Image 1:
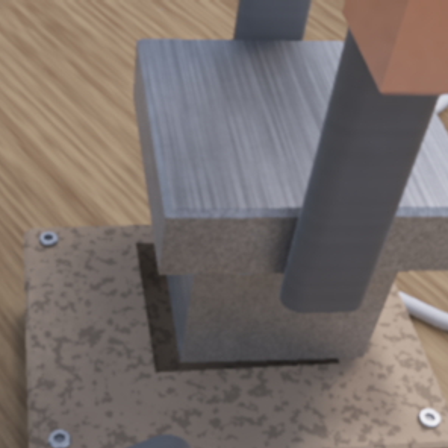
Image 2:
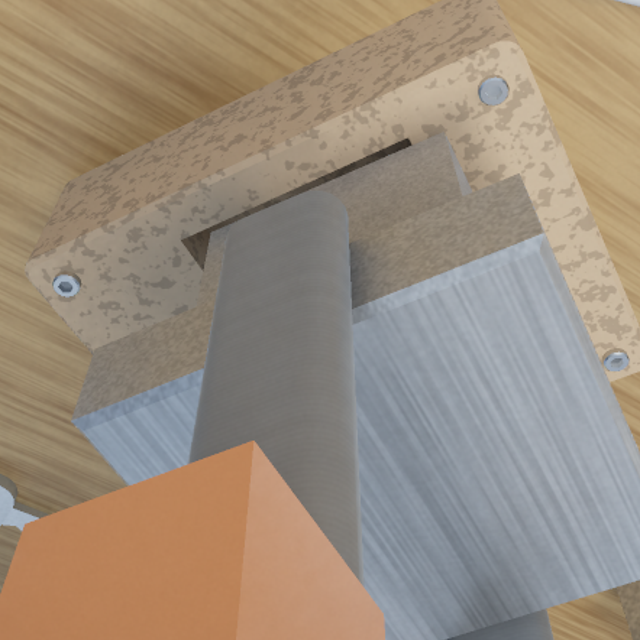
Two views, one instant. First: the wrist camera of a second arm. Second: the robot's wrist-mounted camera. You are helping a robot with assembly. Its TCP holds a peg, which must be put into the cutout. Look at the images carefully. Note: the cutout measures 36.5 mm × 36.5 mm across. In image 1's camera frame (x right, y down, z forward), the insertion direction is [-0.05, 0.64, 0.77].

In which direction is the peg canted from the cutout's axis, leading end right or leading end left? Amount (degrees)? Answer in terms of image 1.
0.4° left
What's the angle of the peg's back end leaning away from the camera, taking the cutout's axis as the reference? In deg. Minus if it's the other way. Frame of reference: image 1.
+0.7
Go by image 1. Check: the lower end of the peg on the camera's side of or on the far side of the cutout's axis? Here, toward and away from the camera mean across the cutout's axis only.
far side
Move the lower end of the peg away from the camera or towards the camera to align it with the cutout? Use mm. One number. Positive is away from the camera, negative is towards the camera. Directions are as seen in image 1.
-1
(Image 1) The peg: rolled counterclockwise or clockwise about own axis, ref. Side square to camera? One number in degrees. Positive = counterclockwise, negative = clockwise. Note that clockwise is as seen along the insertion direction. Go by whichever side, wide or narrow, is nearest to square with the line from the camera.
+19.5
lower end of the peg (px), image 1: (256, 293)
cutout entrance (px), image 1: (232, 300)
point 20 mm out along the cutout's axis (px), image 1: (246, 226)
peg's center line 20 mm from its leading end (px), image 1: (274, 217)
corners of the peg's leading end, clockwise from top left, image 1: (160, 236), (321, 234), (363, 357), (179, 362)
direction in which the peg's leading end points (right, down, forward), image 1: [-0.06, 0.65, 0.76]
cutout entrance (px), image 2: (348, 283)
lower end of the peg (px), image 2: (378, 278)
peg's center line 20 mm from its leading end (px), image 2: (386, 367)
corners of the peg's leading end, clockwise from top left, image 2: (210, 232), (444, 131), (533, 322), (322, 401)
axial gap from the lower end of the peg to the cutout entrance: 2 mm
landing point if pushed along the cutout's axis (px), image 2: (377, 272)
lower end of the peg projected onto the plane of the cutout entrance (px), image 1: (254, 299)
